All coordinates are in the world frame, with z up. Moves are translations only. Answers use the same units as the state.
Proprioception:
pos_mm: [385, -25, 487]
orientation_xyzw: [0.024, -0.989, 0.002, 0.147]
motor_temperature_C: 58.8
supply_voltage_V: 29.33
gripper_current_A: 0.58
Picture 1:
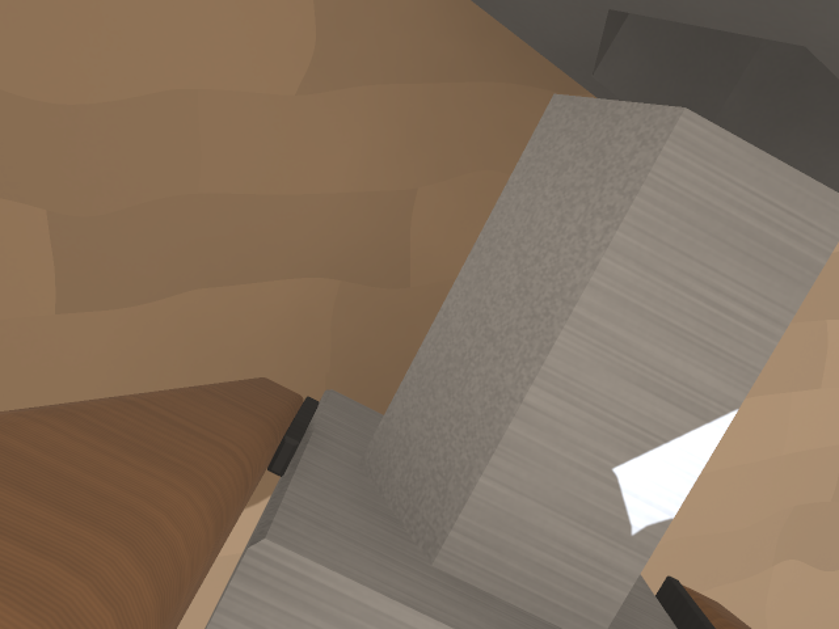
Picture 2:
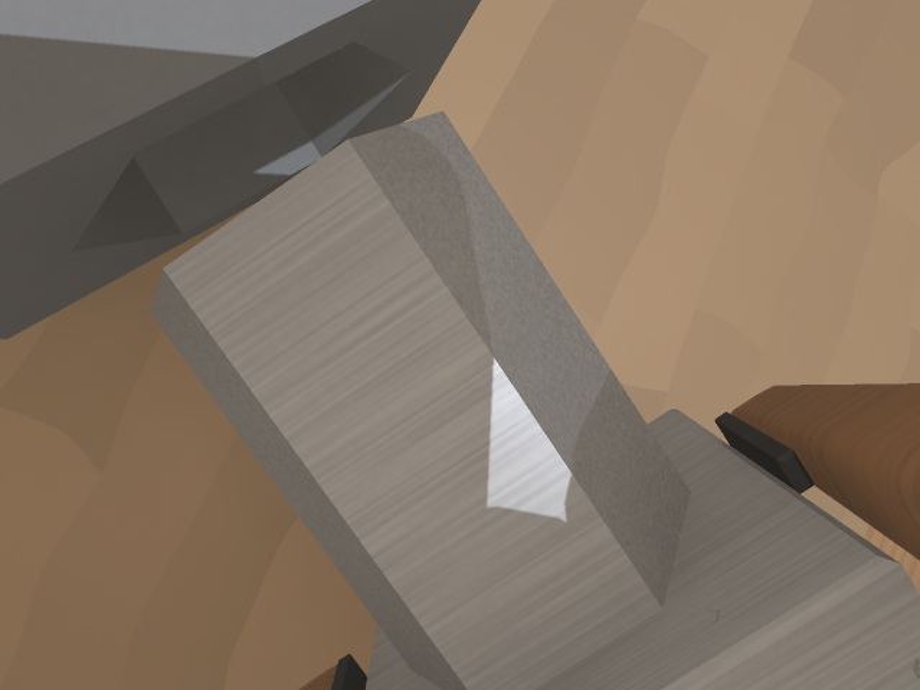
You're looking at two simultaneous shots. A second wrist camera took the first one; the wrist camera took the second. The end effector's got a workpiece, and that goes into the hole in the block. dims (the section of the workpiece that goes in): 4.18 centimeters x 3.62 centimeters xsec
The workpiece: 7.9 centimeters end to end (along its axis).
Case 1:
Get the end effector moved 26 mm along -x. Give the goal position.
[359, -25, 487]
